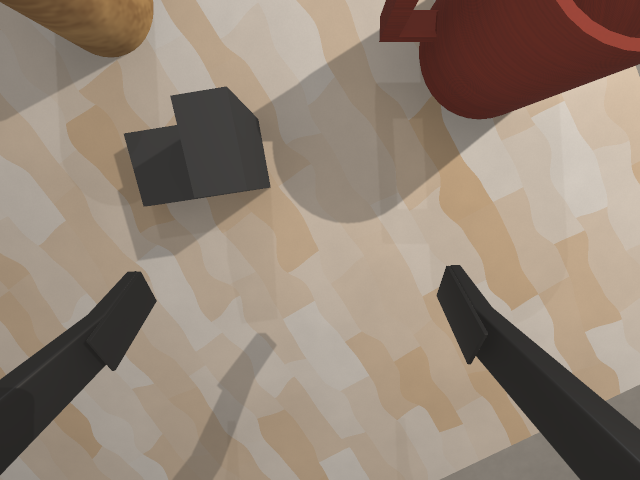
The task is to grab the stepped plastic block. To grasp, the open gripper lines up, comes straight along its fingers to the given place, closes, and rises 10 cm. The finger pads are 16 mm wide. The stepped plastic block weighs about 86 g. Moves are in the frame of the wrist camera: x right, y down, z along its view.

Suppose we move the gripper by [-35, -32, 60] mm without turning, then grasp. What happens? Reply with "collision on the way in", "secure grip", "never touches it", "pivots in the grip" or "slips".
never touches it
